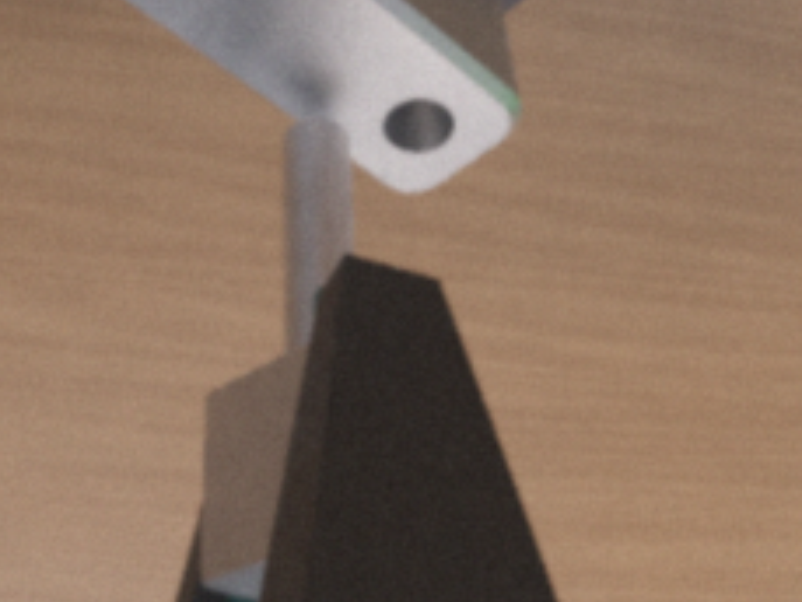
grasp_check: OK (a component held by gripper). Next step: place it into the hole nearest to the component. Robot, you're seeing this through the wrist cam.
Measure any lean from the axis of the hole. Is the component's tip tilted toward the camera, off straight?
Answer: Yes.

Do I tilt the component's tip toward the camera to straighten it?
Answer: No.

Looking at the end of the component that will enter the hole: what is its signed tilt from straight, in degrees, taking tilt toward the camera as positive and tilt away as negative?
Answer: 10°

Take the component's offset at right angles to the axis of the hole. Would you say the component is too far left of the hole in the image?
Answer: Yes

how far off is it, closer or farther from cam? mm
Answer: closer, 3 mm
